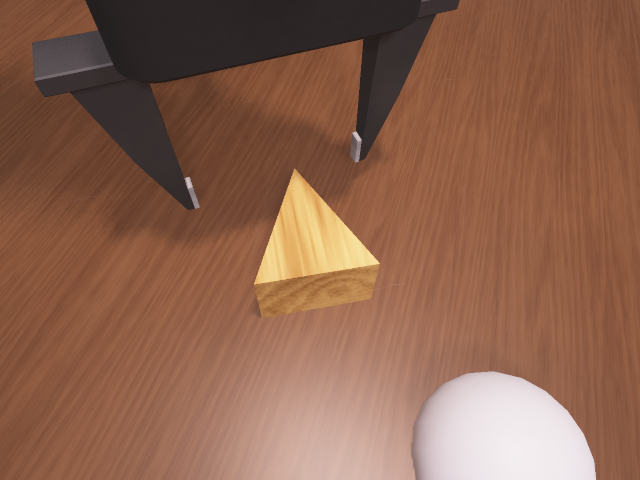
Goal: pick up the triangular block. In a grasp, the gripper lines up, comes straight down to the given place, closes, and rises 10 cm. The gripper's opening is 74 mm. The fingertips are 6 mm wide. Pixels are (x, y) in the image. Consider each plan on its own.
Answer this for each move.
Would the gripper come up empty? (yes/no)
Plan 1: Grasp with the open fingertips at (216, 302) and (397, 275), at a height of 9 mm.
no
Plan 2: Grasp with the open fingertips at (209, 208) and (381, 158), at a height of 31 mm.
yes
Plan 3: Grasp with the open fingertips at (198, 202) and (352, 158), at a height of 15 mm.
yes
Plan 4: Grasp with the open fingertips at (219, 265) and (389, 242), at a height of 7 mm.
no
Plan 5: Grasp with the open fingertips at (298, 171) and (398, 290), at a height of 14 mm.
yes
